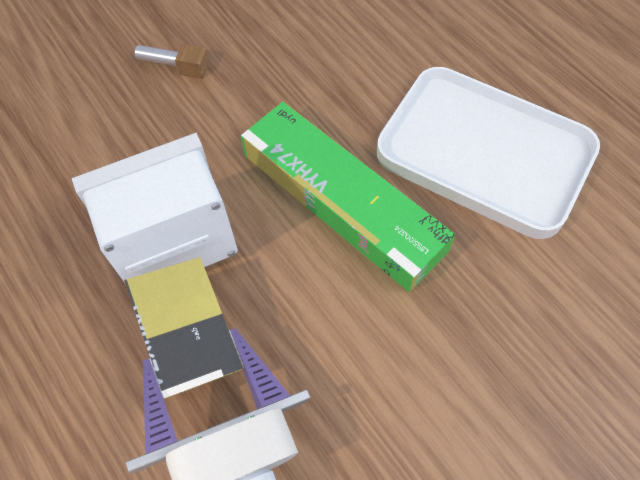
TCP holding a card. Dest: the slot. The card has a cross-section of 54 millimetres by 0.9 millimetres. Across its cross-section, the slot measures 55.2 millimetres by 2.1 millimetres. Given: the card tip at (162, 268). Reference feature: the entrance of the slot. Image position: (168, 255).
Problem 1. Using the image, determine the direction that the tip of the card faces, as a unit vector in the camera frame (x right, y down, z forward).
[-0.40, -0.86, 0.33]
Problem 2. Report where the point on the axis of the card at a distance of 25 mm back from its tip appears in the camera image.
(174, 300)
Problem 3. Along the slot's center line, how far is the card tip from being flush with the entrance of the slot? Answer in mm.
9 mm
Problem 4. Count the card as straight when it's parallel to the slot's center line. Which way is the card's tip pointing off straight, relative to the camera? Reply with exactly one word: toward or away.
toward
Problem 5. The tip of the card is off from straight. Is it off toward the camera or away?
toward
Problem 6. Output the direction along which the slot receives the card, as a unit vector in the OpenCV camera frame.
[-0.41, -0.81, 0.42]
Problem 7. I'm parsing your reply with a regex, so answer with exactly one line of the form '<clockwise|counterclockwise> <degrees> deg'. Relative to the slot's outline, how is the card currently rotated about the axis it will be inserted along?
clockwise 12 deg
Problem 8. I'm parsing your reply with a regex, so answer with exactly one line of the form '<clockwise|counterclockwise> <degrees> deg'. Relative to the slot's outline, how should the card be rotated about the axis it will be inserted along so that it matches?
counterclockwise 12 deg
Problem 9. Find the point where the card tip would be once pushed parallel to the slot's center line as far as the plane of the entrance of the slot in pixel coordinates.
(159, 257)
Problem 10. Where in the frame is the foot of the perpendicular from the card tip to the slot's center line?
(172, 265)
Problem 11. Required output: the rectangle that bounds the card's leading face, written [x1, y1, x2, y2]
[126, 257, 198, 279]
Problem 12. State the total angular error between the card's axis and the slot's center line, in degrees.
6
